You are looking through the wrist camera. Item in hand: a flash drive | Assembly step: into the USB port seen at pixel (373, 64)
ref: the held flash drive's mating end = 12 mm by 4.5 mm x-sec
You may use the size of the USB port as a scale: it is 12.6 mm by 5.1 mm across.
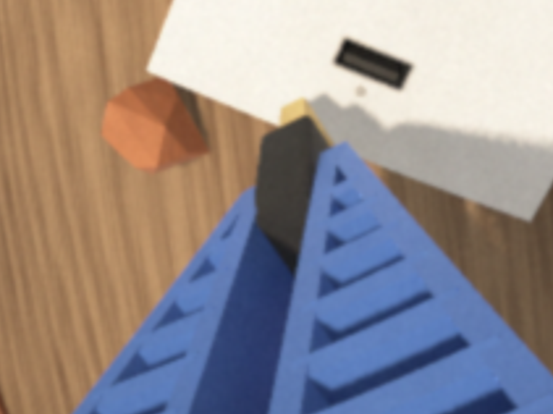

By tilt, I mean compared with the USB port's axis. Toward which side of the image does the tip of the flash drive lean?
Left
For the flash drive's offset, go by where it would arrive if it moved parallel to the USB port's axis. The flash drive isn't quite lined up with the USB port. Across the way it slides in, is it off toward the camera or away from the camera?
away
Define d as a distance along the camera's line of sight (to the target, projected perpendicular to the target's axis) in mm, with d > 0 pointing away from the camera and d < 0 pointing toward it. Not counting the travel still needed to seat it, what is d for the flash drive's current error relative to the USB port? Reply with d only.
8.7
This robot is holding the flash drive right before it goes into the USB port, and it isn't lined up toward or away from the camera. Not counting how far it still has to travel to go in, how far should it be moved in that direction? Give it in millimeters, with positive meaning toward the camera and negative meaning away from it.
+8.7 mm
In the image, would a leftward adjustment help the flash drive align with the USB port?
No
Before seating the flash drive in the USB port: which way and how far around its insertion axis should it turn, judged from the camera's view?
counterclockwise 38°
